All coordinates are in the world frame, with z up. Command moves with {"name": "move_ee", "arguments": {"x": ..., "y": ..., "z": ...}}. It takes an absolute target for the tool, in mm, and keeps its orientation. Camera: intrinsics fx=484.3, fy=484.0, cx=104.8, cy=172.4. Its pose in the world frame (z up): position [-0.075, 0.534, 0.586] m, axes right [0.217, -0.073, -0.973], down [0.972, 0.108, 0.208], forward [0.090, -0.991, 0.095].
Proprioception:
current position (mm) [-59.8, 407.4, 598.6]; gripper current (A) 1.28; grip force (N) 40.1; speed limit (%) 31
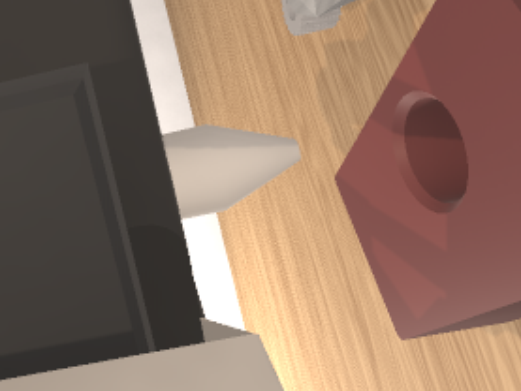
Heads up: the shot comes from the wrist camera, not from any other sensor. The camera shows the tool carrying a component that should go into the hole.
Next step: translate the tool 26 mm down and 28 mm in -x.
{"name": "move_ee", "arguments": {"x": -87.8, "y": 407.4, "z": 572.6}}

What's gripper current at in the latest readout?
1.28 A

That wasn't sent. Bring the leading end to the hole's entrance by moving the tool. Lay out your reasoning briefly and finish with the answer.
Now at [-59.8, 407.4, 598.6]
Move by [6.5, 2.5, -27.5]
x: -59.8 + 6.5 = -53.3
y: 407.4 + 2.5 = 409.9
z: 598.6 - 27.5 = 571.1
Answer: {"name": "move_ee", "arguments": {"x": -53.3, "y": 409.9, "z": 571.1}}
